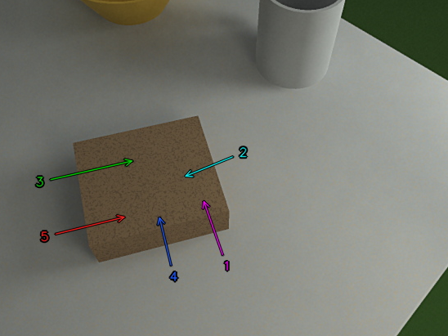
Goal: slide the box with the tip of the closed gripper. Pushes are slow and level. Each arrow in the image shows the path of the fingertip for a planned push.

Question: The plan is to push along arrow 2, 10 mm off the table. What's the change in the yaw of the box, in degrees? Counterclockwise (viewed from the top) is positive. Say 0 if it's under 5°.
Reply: 0
